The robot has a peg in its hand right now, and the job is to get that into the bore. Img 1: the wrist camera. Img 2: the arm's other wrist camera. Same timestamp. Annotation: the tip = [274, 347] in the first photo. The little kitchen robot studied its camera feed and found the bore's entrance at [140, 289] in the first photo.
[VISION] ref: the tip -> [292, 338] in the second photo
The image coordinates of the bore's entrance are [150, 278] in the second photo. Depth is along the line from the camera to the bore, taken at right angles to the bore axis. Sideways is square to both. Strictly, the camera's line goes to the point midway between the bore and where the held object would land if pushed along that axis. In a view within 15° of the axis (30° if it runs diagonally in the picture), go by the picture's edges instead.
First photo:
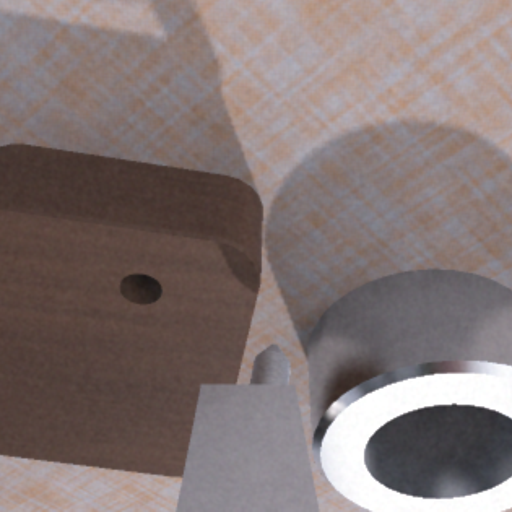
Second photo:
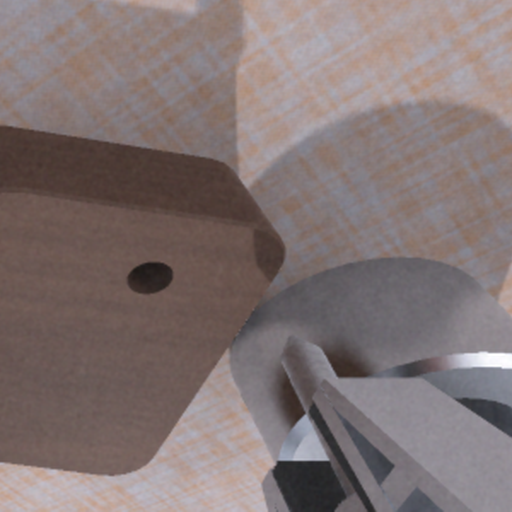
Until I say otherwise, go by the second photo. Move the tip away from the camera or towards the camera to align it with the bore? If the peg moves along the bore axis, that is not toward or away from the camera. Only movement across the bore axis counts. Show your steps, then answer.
The second photo: tip at [292, 338], bore at [150, 278]
The first photo: tip at [274, 347], bore at [140, 289]
Let g be the gap along the axis, d the offset away from the second photo's camera, and s the offset to the right in the second photo
s ≈ 11.5 mm
In the second photo it looks 11.6 mm out along the axis: 0.75 g + 0.65 d - 0.05 s = 11.6
In the first photo it looks 18.5 mm across the axis (right is positive): 0.74 d + 0.68 s = 18.5
Solving: g = 3.7 mm, d = 14.4 mm
Final answer: Towards

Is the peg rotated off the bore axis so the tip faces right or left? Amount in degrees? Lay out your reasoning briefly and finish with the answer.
Tip at [292, 338]
10 mm back along its center line: [329, 409]
If it were straight, that would be at [337, 413]
The difference has a component of 6.2 px left
At about 9.92 px/mm, that's 6.2 / 9.92 = 0.6 mm
Its back end leans asin(0.6 / 10) = 3° that way, so its tip points right
Final answer: 3° right
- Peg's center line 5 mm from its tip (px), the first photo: [270, 378]
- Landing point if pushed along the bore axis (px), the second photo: [278, 315]
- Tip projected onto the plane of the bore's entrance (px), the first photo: [274, 325]
